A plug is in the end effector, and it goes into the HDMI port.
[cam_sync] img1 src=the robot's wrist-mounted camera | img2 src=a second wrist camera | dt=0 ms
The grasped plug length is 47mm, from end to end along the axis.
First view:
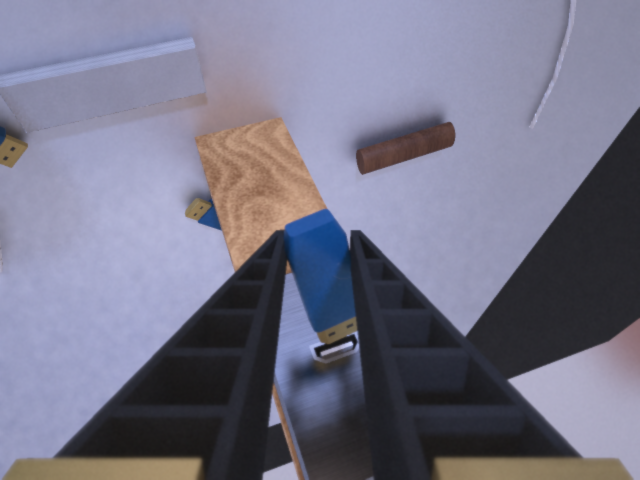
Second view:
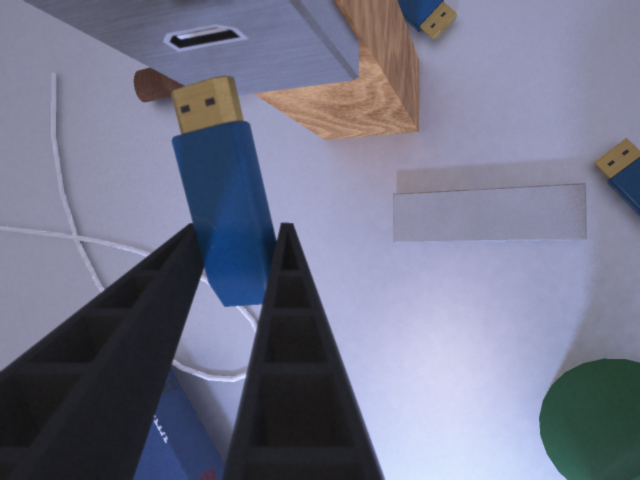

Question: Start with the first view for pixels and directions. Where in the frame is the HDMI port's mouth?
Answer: (336, 347)
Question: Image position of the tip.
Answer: (340, 332)
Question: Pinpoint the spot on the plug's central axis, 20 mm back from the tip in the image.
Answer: (328, 291)
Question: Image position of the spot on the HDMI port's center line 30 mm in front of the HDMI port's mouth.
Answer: (340, 304)
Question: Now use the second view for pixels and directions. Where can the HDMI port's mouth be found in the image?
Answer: (201, 37)
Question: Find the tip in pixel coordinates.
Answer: (198, 84)
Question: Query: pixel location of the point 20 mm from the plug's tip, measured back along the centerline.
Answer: (222, 181)
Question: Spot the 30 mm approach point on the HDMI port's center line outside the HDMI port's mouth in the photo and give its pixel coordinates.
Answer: (201, 187)
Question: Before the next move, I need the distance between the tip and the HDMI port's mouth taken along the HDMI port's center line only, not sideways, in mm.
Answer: 9.1
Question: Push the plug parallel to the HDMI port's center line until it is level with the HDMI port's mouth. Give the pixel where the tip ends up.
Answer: (199, 39)
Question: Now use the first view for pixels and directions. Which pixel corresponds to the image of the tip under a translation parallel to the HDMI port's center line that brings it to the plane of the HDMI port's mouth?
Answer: (339, 344)
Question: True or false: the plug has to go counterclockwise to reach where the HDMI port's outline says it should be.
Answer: False.
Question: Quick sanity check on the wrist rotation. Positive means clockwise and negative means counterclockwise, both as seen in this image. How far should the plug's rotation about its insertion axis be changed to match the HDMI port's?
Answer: 2°
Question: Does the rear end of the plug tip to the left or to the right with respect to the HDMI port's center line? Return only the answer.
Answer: left
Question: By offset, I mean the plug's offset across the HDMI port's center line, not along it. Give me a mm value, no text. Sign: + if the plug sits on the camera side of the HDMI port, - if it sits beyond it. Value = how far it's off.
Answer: -1.2
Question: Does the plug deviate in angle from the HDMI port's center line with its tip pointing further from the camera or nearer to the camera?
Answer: nearer
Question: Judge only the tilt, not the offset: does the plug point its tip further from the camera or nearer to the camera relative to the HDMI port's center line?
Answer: nearer
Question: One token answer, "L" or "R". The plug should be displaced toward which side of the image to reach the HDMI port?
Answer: L
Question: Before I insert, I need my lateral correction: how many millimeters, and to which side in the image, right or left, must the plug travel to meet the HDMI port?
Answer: 0.7 mm, left
